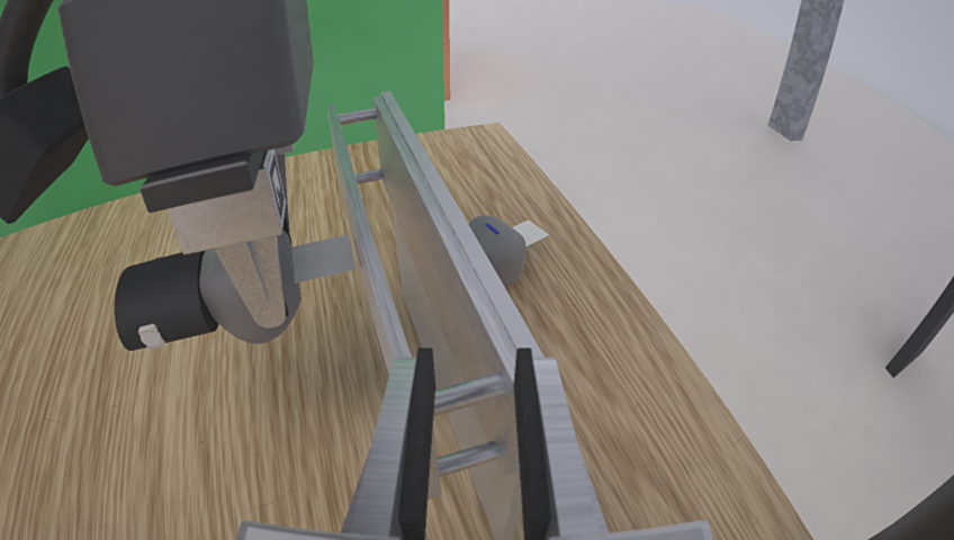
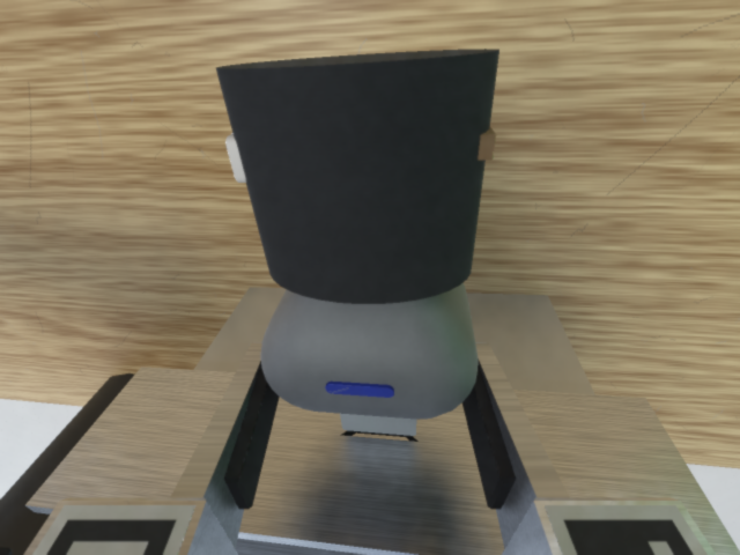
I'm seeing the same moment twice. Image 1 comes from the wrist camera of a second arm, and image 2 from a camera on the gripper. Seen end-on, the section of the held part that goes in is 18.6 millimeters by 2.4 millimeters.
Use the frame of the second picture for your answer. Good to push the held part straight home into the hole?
Yes. It's lined up and straight, so push it straight in.

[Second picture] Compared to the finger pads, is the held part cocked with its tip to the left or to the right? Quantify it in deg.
3 deg right

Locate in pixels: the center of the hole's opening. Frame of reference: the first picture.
(357, 252)

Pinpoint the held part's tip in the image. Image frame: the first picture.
(352, 253)

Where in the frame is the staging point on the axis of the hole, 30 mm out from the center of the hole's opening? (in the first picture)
(269, 272)

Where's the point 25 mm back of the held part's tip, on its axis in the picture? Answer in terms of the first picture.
(279, 270)

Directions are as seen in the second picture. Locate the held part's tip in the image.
(379, 428)

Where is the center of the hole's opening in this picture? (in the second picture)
(379, 432)

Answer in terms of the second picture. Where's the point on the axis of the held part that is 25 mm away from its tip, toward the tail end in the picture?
(374, 361)

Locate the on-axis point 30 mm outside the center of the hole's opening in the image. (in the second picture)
(373, 350)

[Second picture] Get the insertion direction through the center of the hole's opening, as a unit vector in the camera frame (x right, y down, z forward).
[0.06, 0.82, 0.57]

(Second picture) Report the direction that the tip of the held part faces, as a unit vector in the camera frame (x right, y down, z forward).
[0.06, 0.82, 0.57]

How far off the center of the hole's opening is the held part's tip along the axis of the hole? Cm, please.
0.2 cm

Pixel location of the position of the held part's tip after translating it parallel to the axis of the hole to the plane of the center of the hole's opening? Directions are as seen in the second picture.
(379, 432)

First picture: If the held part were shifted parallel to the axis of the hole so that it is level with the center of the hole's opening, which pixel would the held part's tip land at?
(357, 252)
